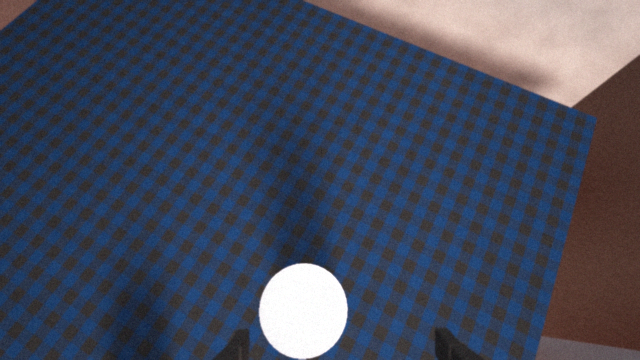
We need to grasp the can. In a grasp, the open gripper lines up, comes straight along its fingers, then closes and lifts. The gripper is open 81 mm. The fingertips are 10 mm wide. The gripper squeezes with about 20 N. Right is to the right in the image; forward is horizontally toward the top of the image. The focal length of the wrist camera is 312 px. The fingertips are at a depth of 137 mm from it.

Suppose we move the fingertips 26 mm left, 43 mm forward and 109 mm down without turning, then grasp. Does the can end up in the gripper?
No.
